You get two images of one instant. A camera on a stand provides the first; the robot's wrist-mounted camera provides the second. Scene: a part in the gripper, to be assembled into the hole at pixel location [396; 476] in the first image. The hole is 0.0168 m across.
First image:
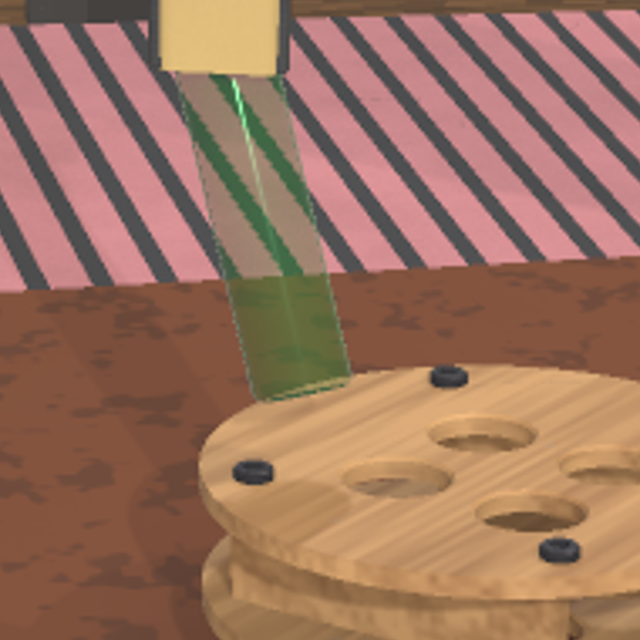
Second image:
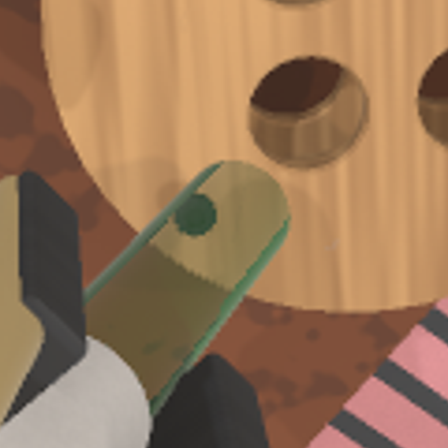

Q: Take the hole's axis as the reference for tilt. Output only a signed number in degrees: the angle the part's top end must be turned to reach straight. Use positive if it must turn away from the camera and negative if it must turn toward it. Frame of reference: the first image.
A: -17

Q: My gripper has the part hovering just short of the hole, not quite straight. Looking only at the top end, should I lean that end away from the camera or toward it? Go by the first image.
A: Toward the camera.

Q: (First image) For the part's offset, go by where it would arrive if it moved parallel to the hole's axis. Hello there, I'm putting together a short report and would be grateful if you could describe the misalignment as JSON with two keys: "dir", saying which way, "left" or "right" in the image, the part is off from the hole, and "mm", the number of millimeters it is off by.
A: {"dir": "left", "mm": 13.8}

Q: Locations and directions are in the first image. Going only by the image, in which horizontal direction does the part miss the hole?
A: Leftward

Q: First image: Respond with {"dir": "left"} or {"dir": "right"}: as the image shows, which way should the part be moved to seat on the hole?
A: {"dir": "right"}

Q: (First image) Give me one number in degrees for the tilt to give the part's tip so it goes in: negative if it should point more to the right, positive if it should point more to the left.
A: +13°

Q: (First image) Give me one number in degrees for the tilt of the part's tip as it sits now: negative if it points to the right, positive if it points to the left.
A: -13°
